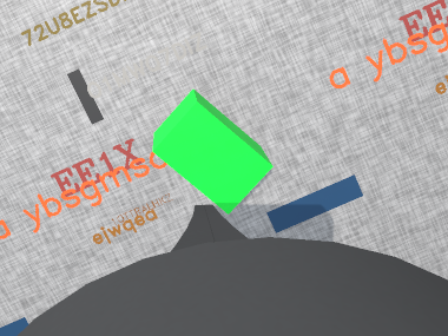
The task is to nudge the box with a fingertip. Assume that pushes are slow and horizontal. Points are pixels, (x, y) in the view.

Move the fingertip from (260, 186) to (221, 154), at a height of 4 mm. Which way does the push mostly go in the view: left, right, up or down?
left

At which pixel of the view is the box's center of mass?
(210, 148)

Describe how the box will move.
It slides along with almost no turn.
